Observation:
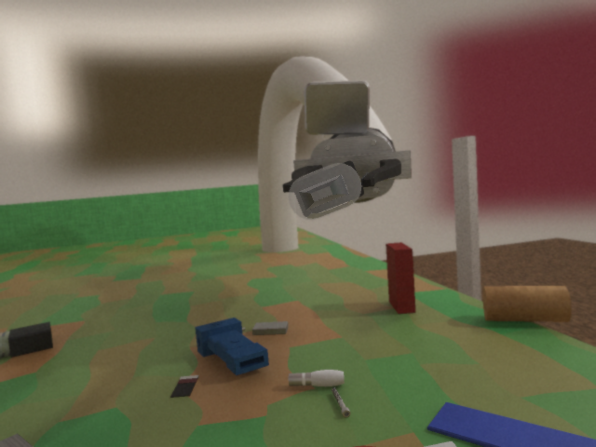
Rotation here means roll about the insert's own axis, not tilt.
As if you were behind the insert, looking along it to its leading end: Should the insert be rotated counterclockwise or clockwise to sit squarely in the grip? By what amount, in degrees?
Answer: 17.6° counterclockwise
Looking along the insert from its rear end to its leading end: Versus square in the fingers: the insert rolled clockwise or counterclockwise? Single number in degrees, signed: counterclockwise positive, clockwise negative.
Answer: -17.6
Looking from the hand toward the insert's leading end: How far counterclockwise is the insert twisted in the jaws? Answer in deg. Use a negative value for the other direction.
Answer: -17.6
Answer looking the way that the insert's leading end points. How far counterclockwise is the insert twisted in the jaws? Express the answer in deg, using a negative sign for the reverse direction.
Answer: -17.6
